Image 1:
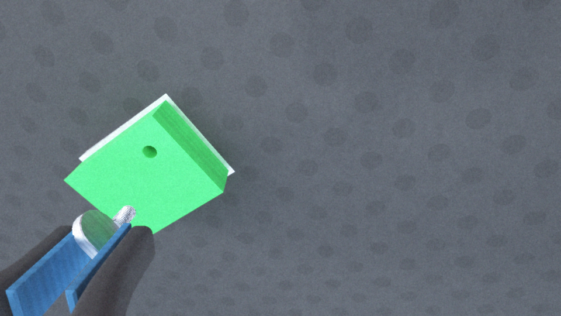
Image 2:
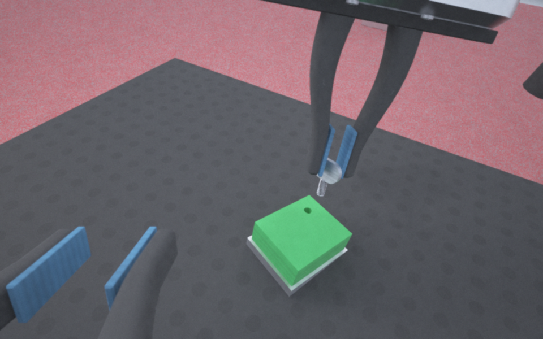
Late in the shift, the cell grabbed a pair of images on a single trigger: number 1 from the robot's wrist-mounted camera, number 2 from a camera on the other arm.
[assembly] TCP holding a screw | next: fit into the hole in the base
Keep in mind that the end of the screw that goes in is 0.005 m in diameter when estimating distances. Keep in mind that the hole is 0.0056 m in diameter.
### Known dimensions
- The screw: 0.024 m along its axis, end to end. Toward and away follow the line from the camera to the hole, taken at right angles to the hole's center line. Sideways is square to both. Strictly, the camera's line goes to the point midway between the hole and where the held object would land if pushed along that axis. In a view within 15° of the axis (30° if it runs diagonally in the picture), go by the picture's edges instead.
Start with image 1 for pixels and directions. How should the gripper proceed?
Swing the screw's back end 6.3° right and 8.9° away from the camera, pivoting on its tip. Move the screw 5.4 mm left and 7.6 mm towards the camera. Then push it straight in.
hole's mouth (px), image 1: (149, 152)
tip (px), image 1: (129, 211)
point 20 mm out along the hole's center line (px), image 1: (129, 180)
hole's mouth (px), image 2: (308, 210)
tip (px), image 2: (320, 194)
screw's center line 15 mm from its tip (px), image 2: (326, 173)
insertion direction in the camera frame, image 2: [-0.18, 0.76, 0.62]
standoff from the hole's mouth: 24.9 mm
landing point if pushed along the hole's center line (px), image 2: (310, 220)
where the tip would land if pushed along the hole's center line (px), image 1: (153, 172)
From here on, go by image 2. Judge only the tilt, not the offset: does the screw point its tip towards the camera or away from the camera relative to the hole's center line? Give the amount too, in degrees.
10.0° towards
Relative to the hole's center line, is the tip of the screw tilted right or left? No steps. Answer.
right
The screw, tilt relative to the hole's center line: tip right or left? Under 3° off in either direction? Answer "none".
right
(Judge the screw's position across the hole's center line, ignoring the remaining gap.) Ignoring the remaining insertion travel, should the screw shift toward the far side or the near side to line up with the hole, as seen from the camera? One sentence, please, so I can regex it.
It should shift toward the far side.
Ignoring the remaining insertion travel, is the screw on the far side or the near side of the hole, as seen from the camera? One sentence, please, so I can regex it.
It is on the near side.
